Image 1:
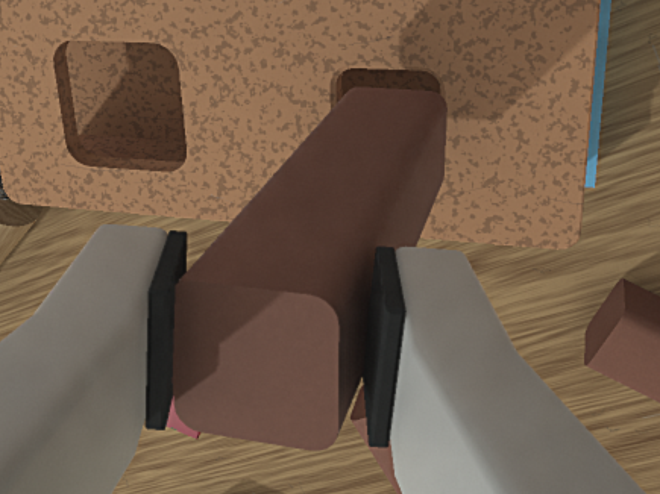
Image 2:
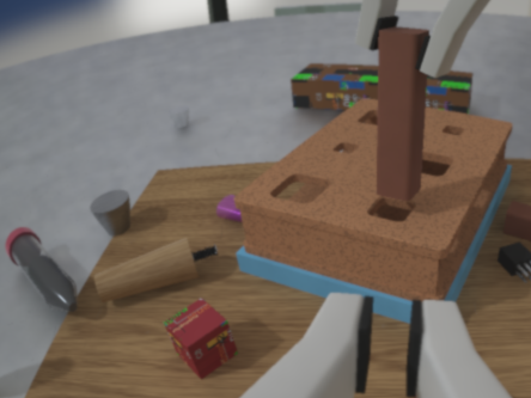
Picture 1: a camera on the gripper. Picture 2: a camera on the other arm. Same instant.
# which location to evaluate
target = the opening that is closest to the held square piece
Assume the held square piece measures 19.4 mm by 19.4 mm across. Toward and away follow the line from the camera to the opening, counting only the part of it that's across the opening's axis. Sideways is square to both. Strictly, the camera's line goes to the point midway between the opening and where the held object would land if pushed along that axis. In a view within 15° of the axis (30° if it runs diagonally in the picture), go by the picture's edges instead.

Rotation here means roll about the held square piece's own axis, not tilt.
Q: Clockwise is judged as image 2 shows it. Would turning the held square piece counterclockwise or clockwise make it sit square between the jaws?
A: Clockwise

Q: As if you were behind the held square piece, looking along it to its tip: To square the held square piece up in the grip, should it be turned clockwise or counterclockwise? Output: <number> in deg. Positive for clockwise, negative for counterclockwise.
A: +5

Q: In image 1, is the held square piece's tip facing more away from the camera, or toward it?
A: Away

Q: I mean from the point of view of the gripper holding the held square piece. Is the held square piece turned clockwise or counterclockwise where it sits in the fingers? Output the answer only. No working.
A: Counterclockwise
